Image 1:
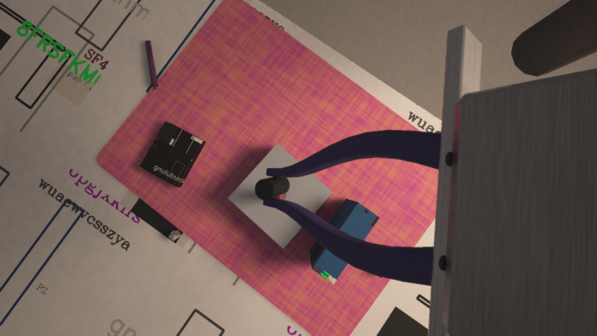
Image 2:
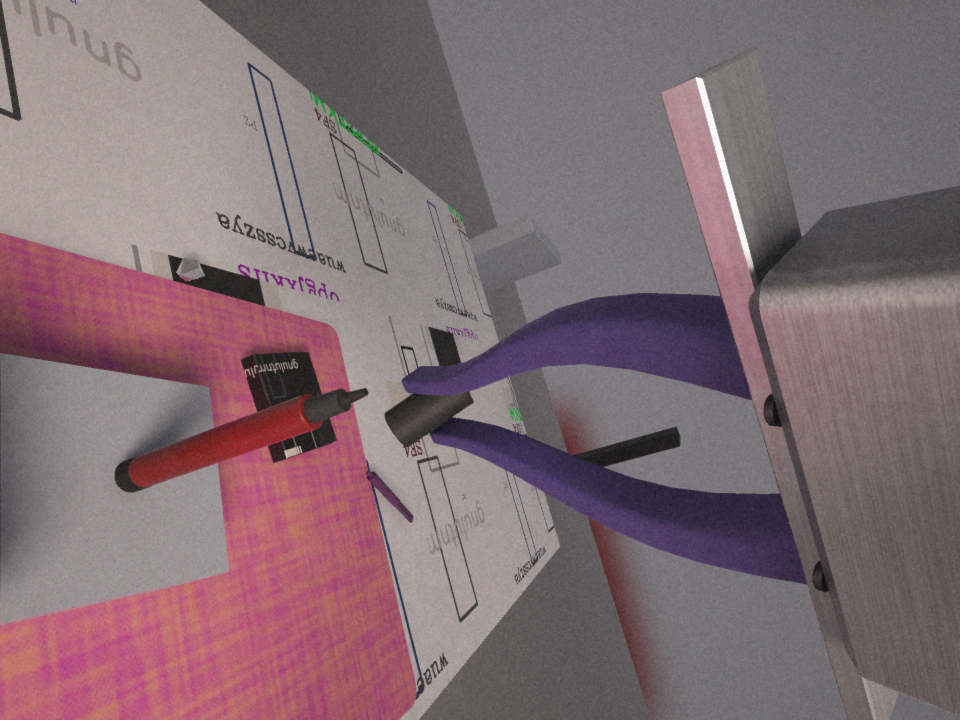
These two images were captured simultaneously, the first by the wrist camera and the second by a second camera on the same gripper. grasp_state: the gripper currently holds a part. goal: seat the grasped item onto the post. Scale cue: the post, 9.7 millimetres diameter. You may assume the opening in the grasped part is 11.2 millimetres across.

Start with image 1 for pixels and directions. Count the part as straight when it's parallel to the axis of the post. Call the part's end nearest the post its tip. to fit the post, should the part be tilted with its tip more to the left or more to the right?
left

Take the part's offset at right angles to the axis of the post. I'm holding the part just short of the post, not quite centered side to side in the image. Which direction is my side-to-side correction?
Leftward.

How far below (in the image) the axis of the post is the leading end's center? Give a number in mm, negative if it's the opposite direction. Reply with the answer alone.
-13.2

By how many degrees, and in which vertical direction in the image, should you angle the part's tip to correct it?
7° down

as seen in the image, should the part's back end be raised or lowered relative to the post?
it should be raised.
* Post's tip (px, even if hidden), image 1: x=269, y=200
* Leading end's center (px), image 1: x=281, y=184
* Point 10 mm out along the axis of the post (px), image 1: x=267, y=201
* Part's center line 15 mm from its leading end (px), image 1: x=272, y=187
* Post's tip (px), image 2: x=366, y=391
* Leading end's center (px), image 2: x=396, y=430
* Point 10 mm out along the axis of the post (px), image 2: x=389, y=383
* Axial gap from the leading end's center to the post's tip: 8.6 mm
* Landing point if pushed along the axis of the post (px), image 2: x=375, y=436
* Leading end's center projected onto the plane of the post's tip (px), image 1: x=282, y=184

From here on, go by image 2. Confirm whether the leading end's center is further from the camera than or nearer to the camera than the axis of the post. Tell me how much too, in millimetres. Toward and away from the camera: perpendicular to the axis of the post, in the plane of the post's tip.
Nearer, 3.5 mm

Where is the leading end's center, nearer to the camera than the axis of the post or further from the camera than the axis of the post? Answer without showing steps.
Nearer

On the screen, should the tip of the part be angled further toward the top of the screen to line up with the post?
Yes

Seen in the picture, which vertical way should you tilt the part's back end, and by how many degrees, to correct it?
Down, 15°
